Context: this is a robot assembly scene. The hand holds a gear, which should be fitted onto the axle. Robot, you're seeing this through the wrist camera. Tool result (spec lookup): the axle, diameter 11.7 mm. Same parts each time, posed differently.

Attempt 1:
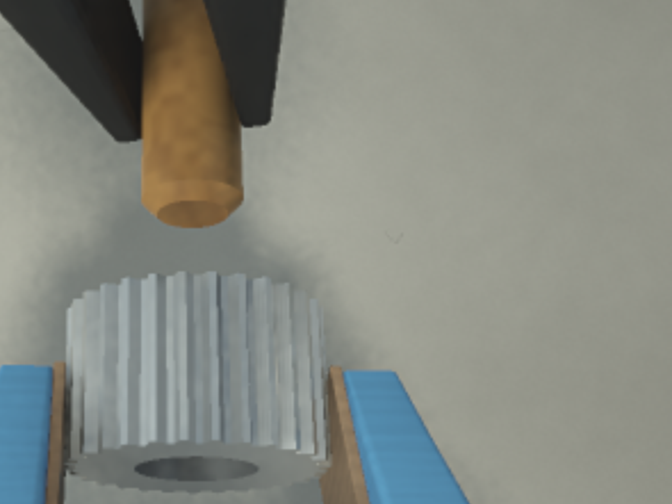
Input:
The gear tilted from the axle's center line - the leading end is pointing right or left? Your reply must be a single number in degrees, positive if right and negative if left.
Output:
0
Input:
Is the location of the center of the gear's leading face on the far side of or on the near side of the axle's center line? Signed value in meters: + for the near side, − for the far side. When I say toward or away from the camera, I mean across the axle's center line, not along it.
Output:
0.0000
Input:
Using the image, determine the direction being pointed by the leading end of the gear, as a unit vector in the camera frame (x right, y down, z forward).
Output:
[0.02, -0.92, 0.38]

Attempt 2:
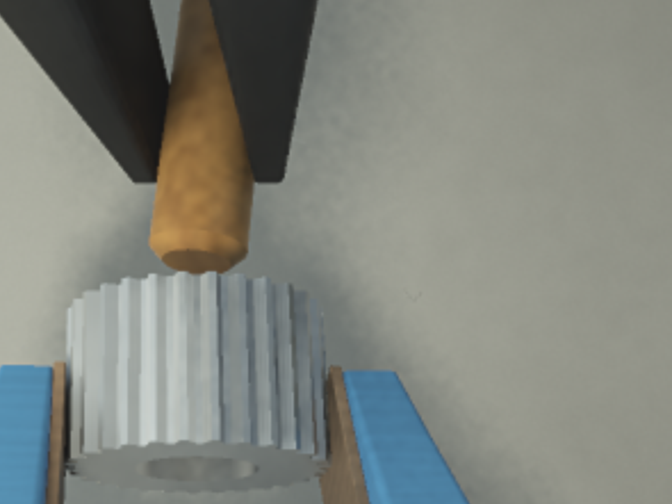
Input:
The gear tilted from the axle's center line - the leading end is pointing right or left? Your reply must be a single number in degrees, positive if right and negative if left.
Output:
-7
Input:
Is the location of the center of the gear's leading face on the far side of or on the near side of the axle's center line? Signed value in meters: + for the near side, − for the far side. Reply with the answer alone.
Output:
+0.0055
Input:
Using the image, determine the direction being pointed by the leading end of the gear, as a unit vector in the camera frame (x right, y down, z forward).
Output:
[0.02, -0.92, 0.38]

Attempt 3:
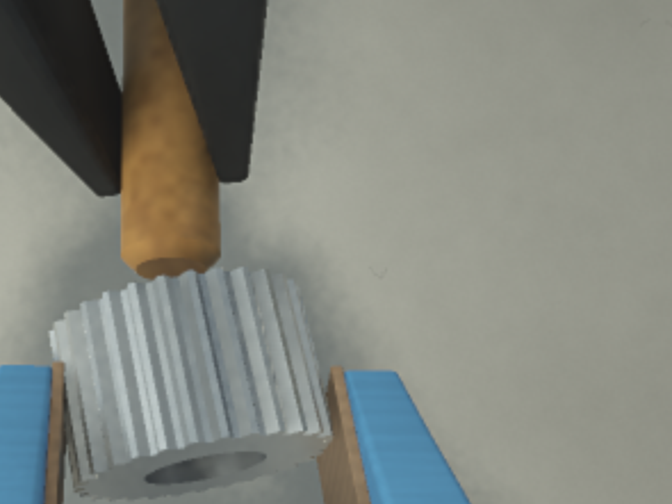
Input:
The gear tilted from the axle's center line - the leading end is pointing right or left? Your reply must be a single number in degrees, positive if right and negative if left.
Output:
-11
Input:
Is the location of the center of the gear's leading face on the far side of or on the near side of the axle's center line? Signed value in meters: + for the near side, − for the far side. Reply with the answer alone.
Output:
+0.0041
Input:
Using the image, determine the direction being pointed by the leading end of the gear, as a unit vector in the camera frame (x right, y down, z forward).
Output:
[-0.17, -0.91, 0.38]

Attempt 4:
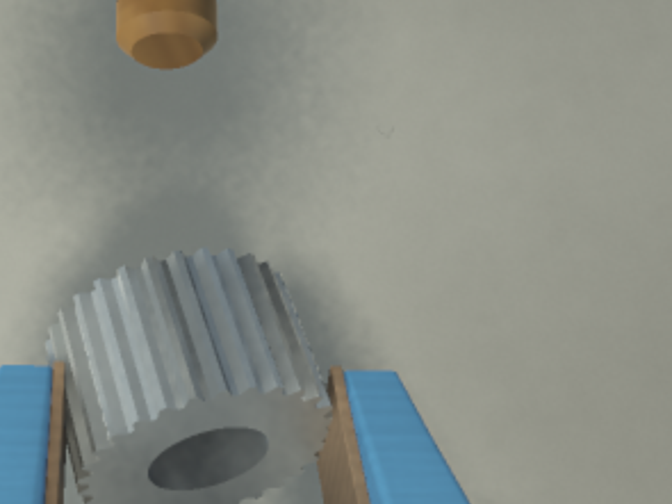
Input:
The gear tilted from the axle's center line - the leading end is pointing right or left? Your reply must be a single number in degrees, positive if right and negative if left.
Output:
-14
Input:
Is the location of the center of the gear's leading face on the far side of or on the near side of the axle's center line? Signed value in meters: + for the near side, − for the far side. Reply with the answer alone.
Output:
-0.0094
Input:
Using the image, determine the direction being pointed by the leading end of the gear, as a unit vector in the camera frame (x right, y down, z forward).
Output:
[-0.22, -0.77, 0.60]

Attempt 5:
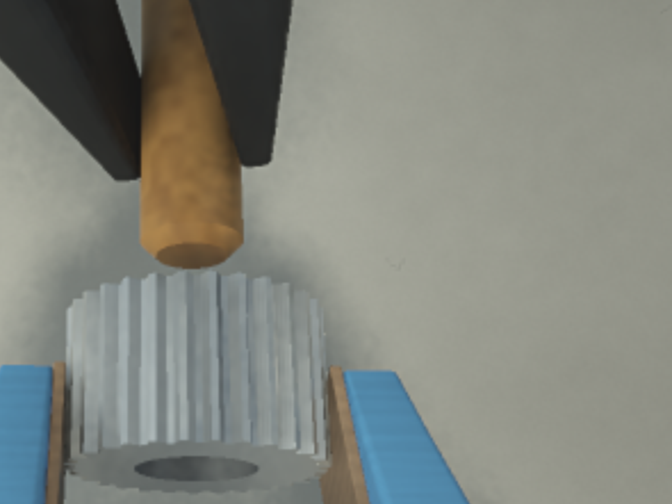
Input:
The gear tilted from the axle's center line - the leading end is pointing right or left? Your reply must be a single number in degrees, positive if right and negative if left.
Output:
0
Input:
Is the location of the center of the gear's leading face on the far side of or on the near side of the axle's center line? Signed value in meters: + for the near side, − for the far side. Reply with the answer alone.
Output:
-0.0001
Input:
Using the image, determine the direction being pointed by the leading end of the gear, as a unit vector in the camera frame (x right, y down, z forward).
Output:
[0.02, -0.92, 0.39]

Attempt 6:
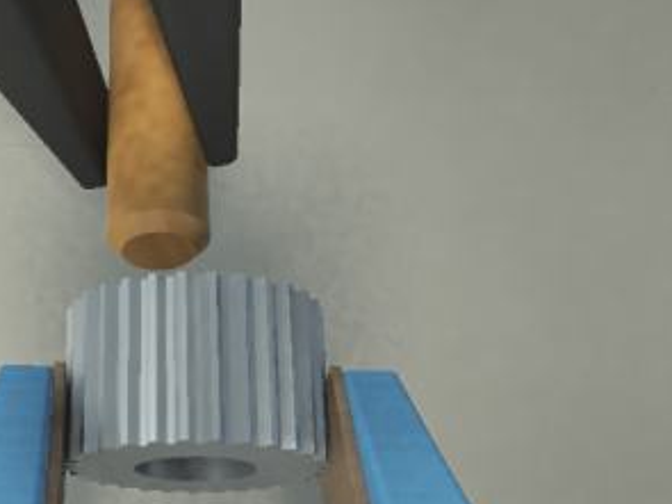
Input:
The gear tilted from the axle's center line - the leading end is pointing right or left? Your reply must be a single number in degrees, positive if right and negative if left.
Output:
+1
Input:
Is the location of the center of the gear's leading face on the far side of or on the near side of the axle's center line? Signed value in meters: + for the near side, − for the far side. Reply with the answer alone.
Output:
-0.0035
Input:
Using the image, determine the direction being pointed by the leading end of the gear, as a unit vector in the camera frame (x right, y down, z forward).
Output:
[0.02, -0.92, 0.38]

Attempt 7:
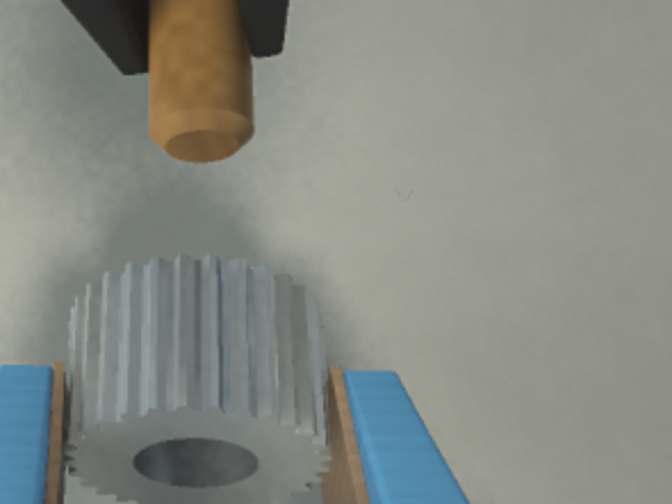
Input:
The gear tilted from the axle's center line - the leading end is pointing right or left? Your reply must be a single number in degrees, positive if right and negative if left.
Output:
+1
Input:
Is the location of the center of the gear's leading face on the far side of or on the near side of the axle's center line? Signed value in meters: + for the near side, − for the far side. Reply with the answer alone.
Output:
-0.0090
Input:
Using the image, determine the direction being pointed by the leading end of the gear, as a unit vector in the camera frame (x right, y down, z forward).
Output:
[0.04, -0.83, 0.56]

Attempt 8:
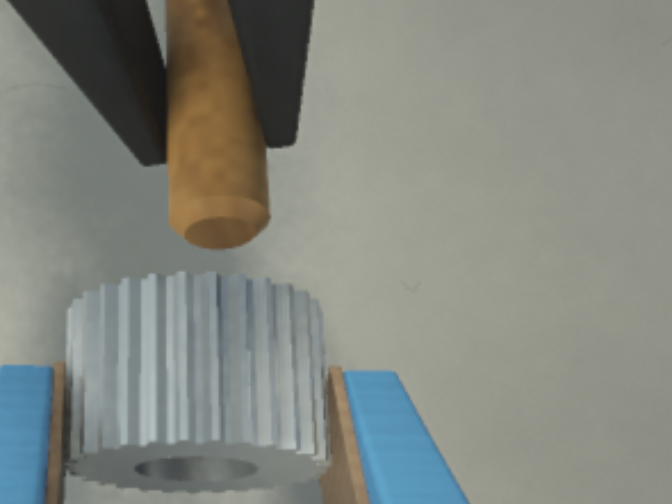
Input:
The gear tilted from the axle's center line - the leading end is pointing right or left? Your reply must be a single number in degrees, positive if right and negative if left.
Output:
+1
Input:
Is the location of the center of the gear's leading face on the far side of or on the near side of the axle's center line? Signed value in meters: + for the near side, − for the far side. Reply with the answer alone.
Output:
+0.0004
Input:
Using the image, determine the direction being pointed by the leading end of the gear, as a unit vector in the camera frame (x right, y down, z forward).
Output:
[0.02, -0.92, 0.38]
